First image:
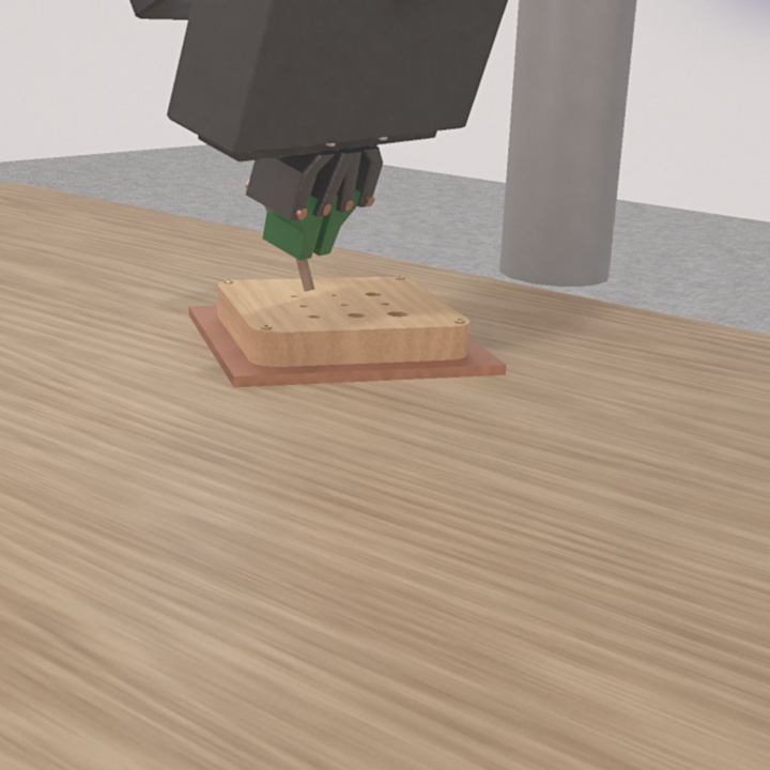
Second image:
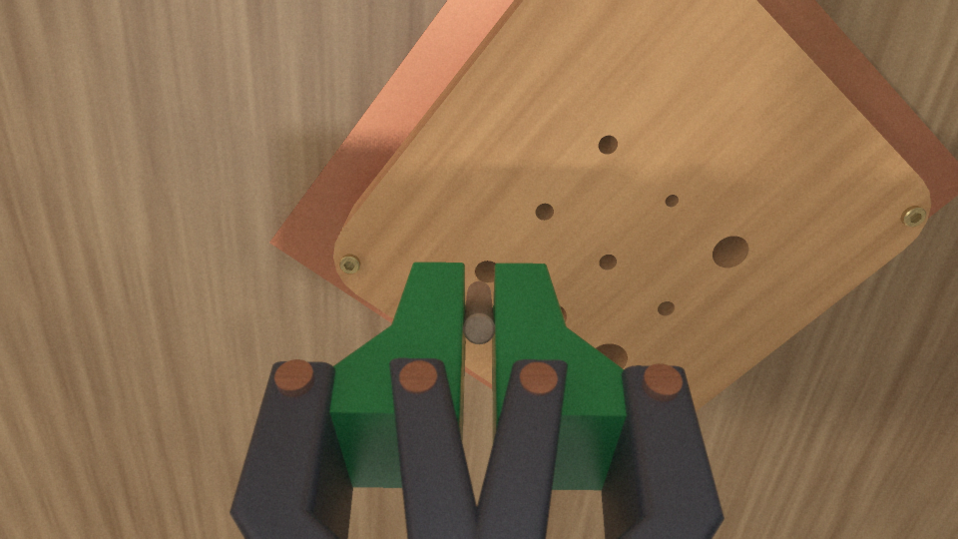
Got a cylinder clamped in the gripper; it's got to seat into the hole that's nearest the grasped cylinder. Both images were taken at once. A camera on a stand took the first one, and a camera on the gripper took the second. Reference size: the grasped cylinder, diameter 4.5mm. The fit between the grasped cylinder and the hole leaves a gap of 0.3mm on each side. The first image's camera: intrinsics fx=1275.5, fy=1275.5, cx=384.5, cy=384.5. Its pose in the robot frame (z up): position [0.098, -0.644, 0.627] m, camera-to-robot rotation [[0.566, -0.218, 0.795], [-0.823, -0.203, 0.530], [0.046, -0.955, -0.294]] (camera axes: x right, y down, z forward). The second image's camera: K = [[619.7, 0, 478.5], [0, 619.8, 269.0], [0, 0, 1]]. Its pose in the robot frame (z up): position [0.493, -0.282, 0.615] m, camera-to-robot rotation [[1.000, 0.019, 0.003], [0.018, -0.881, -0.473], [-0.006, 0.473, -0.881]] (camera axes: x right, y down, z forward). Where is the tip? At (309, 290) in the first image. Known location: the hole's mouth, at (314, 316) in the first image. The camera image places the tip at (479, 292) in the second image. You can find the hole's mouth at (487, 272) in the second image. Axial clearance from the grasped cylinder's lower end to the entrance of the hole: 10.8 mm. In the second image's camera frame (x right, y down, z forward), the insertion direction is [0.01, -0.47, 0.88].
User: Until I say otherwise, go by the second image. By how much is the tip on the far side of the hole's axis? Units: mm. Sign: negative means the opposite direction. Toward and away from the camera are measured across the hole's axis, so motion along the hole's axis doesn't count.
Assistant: -1.4

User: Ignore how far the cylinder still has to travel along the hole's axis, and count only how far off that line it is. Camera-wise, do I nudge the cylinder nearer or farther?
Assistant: farther

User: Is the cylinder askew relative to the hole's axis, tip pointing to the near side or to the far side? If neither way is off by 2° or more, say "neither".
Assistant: Far side

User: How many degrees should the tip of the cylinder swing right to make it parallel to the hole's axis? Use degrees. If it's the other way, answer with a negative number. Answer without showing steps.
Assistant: 0
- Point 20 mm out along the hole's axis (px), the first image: (315, 267)
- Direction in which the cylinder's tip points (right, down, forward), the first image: [0.25, 0.96, 0.09]
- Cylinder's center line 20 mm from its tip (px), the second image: (479, 313)
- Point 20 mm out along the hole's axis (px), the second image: (488, 325)
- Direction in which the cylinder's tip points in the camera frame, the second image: [0.00, -0.13, 0.99]
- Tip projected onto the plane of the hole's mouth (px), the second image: (479, 266)
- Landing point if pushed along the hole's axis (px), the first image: (309, 316)
